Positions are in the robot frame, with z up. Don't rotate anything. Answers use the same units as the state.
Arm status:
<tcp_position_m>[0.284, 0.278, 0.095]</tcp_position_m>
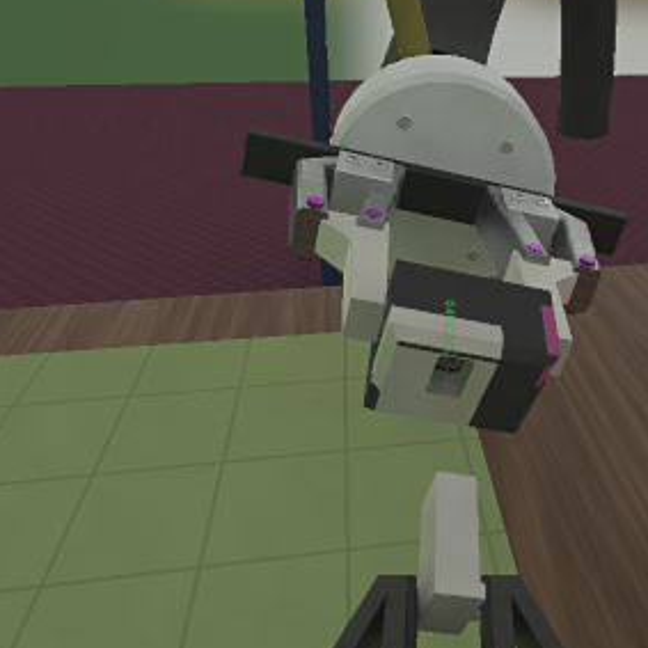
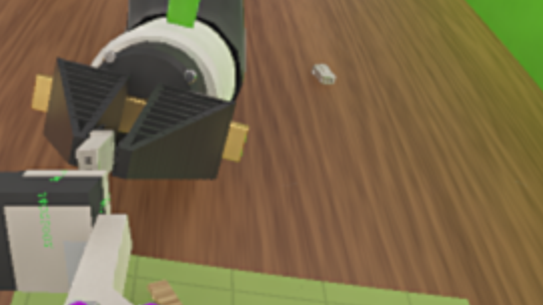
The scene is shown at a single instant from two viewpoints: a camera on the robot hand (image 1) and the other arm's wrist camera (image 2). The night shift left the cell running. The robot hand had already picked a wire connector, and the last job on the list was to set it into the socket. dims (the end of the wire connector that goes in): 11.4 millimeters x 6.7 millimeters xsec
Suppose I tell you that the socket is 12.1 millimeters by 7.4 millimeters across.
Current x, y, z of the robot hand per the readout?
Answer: [0.284, 0.278, 0.095]
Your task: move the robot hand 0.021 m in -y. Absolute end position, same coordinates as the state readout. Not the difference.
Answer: [0.284, 0.257, 0.095]
